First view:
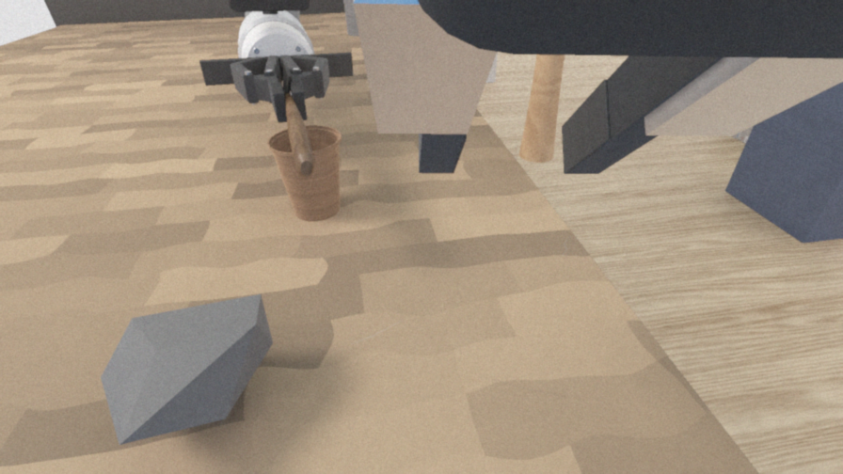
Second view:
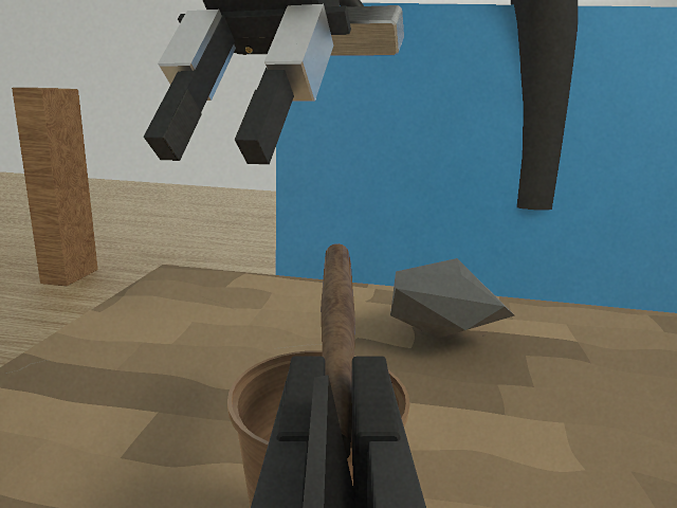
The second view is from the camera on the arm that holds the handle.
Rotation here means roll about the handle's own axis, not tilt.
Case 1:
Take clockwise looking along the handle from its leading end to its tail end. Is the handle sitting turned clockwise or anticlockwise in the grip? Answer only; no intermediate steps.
Clockwise

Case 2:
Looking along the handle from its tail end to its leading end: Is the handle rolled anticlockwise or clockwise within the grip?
Anticlockwise
